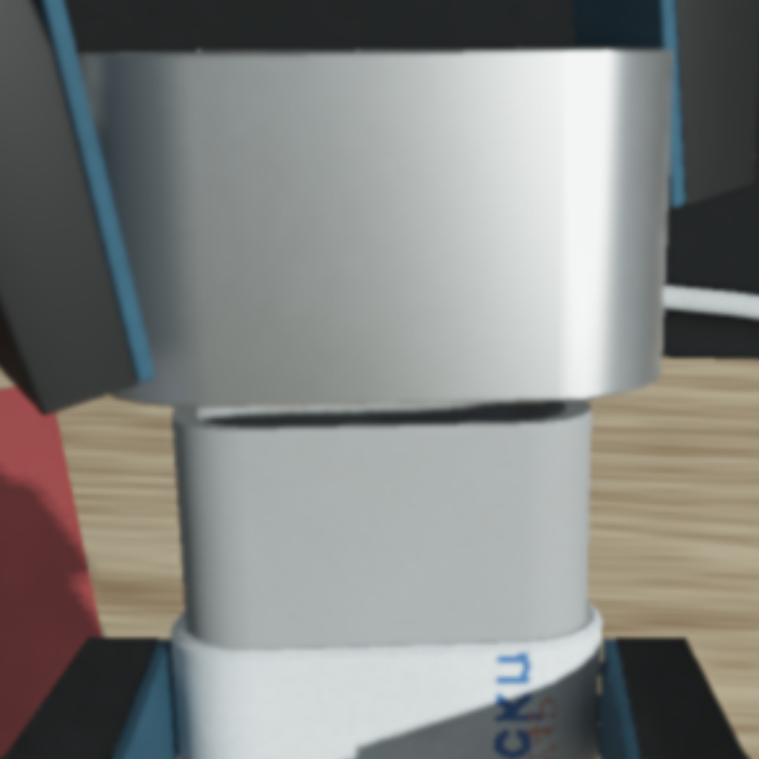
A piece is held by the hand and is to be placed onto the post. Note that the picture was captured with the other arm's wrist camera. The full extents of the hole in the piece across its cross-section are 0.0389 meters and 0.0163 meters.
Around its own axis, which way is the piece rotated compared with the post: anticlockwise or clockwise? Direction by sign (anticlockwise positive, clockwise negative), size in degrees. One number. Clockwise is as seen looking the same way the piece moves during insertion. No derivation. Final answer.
0.0
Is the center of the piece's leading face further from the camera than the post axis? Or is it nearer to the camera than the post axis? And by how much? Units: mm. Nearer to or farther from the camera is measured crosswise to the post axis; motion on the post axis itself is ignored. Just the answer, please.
nearer, 20.8 mm
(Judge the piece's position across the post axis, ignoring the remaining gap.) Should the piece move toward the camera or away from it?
away
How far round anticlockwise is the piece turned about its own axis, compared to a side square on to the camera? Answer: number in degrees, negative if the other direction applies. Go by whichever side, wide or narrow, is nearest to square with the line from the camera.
1.2
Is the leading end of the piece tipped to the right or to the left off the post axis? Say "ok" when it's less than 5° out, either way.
ok
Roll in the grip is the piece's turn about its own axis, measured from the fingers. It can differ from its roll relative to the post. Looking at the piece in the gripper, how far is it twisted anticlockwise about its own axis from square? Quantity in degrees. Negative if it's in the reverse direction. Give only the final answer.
-24.1
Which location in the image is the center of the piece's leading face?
x=381, y=376
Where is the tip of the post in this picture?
x=382, y=407
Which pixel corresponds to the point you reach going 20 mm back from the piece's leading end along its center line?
x=375, y=100
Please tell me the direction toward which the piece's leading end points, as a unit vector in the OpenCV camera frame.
[0.01, 0.94, 0.35]
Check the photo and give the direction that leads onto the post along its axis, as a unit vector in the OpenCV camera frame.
[0.01, 0.94, 0.35]
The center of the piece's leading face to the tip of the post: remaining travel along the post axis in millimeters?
7.1 mm
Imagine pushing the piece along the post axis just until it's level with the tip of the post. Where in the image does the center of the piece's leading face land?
x=383, y=467
